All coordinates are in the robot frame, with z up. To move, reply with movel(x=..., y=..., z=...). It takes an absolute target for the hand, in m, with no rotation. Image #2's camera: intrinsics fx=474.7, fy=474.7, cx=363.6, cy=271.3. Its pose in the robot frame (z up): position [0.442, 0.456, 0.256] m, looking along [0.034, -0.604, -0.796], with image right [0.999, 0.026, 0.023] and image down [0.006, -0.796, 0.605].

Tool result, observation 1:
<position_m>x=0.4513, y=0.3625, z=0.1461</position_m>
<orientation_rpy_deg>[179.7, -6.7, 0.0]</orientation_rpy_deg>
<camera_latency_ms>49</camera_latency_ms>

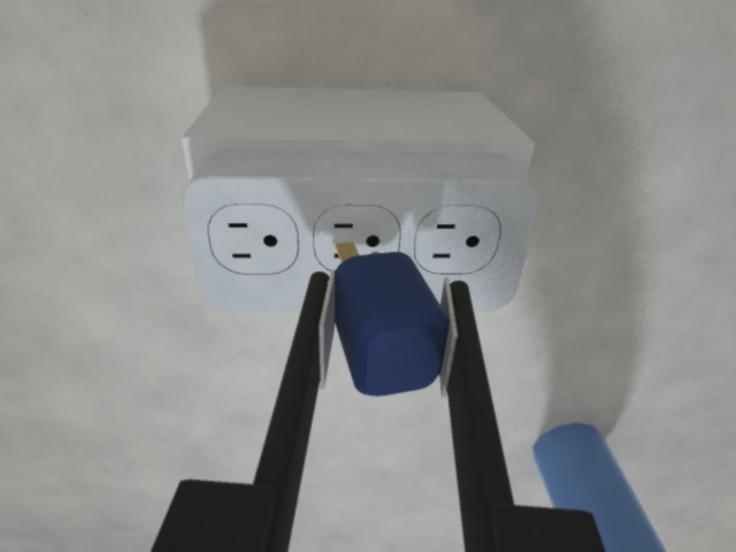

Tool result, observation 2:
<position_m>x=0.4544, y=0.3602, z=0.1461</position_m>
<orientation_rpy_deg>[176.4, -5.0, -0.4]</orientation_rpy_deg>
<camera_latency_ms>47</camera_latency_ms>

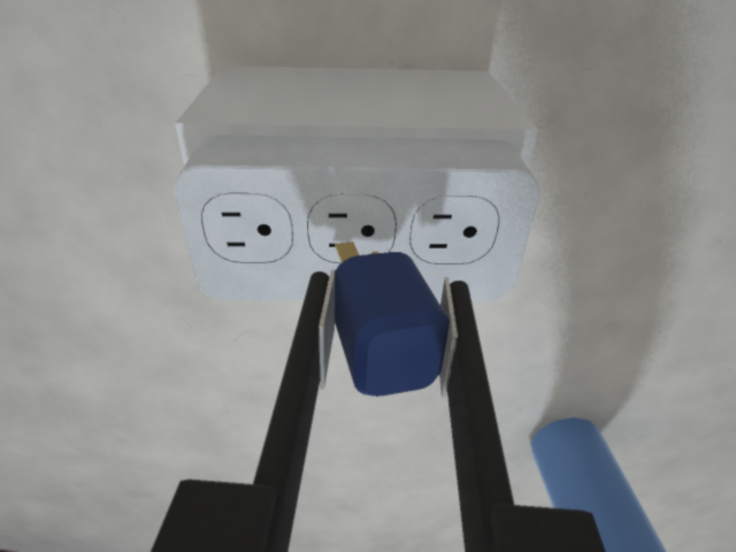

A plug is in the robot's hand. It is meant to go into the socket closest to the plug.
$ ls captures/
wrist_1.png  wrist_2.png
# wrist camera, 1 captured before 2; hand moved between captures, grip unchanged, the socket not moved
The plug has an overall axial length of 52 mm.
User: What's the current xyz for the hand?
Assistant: x=0.4544, y=0.3602, z=0.1461
